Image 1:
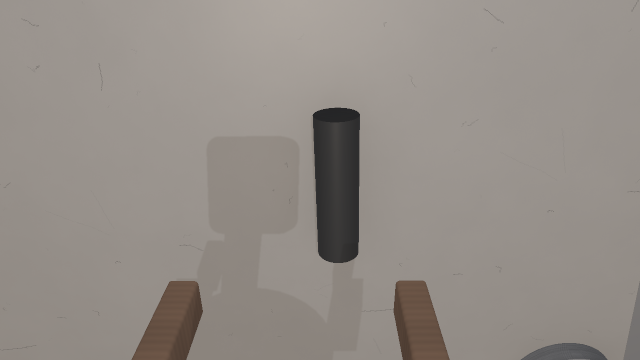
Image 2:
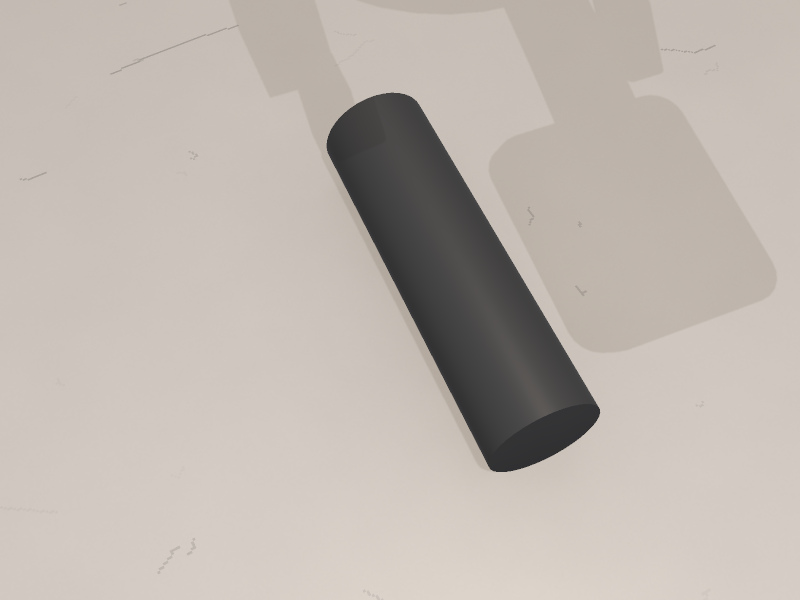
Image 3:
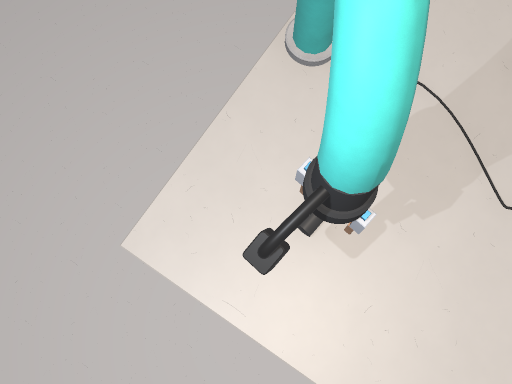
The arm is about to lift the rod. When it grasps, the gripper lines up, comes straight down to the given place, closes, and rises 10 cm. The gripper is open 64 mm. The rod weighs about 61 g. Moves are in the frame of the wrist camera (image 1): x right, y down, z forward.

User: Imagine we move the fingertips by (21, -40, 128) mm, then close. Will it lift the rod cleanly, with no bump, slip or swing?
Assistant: No

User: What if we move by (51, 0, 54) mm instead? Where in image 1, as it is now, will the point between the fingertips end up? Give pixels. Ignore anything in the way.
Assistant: (415, 265)

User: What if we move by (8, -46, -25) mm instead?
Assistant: (321, 151)

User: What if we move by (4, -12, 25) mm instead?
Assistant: (309, 249)

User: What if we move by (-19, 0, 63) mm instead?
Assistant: (264, 262)

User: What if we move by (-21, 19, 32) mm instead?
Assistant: (250, 323)

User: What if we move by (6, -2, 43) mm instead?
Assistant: (316, 265)

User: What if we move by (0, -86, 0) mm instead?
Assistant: (297, 36)

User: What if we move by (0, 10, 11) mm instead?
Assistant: (298, 318)
